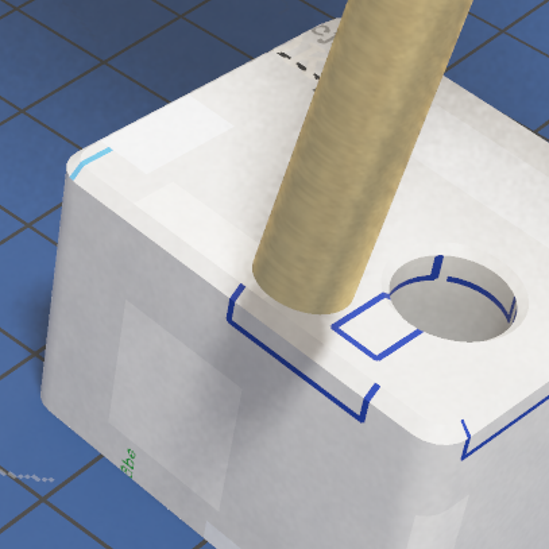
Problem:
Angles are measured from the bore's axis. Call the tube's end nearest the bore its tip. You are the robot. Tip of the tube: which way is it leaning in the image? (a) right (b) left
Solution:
b
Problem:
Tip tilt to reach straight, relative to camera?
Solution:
5° away from the camera.
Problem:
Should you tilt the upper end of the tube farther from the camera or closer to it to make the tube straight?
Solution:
closer
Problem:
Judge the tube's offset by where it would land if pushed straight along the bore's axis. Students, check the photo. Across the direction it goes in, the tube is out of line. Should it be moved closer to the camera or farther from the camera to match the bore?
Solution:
Farther
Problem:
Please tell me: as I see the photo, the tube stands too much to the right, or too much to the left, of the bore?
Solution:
Too much to the left
